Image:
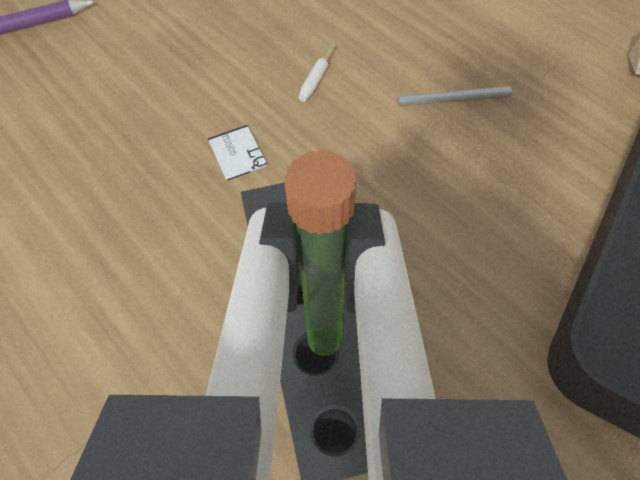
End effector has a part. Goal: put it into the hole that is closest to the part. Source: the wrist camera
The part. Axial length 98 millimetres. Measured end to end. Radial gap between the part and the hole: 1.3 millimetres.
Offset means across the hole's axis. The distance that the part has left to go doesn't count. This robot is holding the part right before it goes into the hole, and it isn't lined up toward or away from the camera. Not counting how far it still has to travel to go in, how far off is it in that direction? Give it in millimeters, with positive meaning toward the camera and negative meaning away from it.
-4 mm
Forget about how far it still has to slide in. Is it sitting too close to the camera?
No
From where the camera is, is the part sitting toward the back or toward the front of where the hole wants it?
back
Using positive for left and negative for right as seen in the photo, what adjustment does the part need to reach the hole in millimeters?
+3 mm
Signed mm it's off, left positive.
-3 mm
